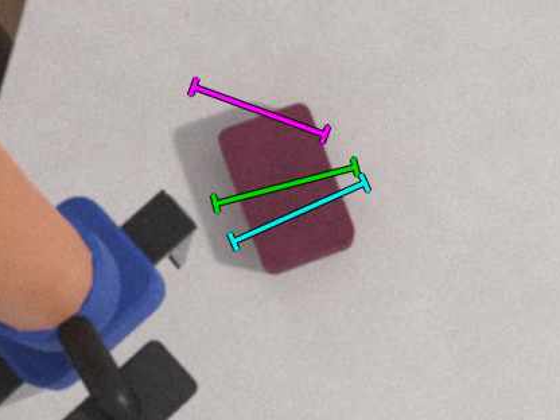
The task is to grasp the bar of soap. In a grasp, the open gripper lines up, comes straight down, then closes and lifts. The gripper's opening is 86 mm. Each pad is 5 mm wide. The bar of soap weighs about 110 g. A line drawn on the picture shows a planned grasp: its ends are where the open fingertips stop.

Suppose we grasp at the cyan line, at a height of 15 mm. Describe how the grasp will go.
It's held firmly, and lifts cleanly.
